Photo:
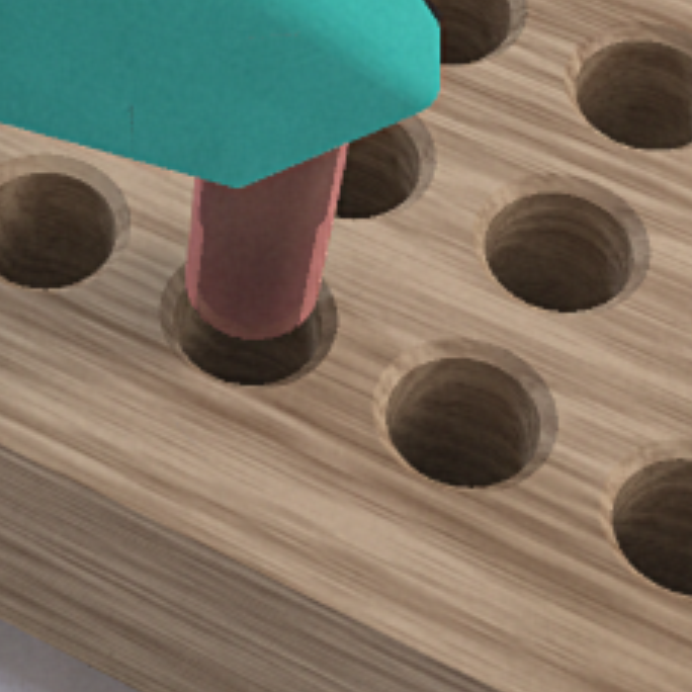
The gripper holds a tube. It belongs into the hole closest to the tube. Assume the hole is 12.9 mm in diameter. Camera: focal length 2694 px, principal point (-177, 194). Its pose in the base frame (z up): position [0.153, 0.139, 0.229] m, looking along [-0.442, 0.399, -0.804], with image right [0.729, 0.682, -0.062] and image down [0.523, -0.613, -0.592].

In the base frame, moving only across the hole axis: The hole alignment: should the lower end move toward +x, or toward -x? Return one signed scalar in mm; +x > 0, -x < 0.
0.3

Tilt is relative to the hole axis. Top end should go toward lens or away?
away

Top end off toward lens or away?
toward

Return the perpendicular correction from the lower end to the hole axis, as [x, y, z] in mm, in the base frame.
[0.3, -0.4, 0.0]

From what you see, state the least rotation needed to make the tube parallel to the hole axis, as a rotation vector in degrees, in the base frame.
[-6, -5, 0]

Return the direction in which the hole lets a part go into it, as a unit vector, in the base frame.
[0.00, 0.00, -1.00]

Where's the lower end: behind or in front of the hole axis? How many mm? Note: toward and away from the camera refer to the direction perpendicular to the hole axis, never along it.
Behind, 0.5 mm

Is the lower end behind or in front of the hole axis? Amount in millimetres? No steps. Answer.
Behind, 0.5 mm
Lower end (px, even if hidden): (251, 284)
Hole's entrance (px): (248, 315)
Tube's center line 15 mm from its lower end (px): (263, 202)
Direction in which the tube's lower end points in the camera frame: [0.07, 0.47, 0.88]
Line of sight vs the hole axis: 34°
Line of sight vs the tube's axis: 27°
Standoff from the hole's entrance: 4.1 mm
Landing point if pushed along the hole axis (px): (248, 310)
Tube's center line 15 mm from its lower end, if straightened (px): (263, 179)
